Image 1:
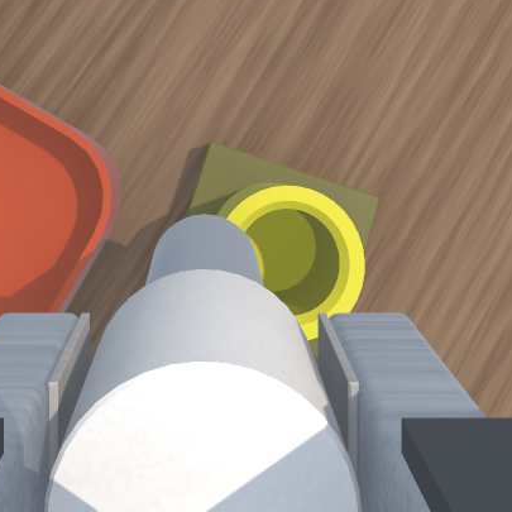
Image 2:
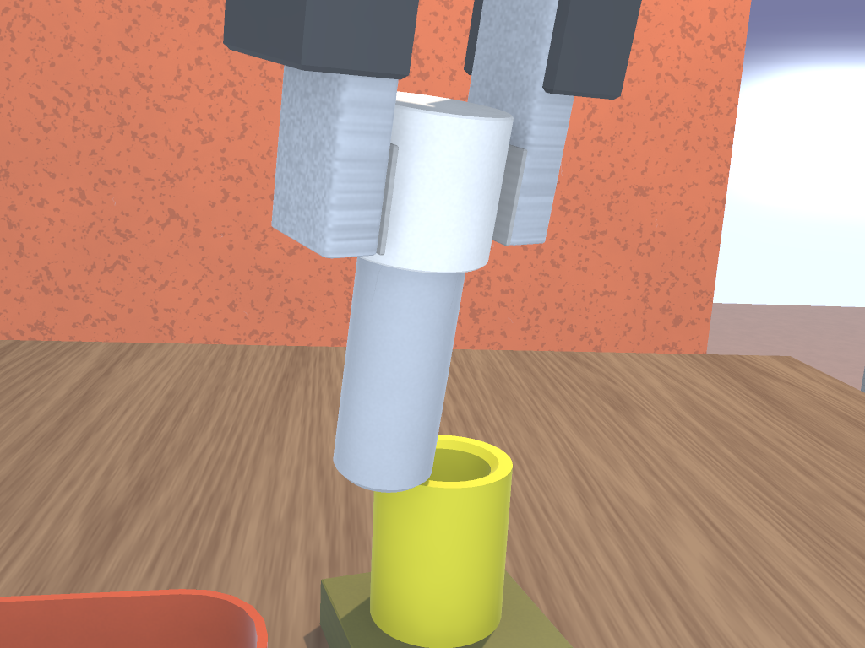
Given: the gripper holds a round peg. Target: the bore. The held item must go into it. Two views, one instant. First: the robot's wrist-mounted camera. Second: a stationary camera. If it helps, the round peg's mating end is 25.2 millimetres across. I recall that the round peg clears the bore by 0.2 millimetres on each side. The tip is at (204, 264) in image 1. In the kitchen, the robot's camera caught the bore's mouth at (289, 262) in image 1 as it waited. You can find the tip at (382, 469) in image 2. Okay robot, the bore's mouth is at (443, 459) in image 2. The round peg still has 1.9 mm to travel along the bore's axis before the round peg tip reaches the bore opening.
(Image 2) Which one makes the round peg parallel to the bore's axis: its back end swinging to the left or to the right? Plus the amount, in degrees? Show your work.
Tip at (382, 469)
50 mm back along its center line: (408, 284)
If it were straight, that would be at (389, 275)
The difference has a component of 20.4 px to the right
At about 4.22 px/mm, that's 20.4 / 4.22 = 4.8 mm
Its back end leans asin(4.8 / 50) = 6° that way, so its tip points to the left
=> 6 deg left

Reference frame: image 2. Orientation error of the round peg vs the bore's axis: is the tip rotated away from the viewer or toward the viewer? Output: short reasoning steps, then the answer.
If it were straight, the round peg would be seen about 67° from end-on
It's seen about 59° from end-on
Its back end leans 67 - 59 = 8° toward the viewer, so its tip points away from the viewer
=> Away

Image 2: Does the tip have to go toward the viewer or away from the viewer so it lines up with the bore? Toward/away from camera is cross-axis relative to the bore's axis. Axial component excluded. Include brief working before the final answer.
Tip at (382, 469), bore at (443, 459)
Gap along the axis ≈ 1.9 mm
Pushed straight in, it lands at (381, 476)
Its miss has a component of 19.7 px toward the viewer
Scale that way ≈ 1.5 px/mm
Offset = 19.7 / 1.5 = 13.1 mm
=> Away
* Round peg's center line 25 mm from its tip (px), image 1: (204, 301)
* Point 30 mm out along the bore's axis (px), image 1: (308, 282)
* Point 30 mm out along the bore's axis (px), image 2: (450, 352)
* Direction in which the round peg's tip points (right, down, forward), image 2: [-0.15, 0.93, 0.35]
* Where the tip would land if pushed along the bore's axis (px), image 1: (204, 263)

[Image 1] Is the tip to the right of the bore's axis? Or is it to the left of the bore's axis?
Left

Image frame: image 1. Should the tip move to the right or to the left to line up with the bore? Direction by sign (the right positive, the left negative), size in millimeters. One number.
+20.7
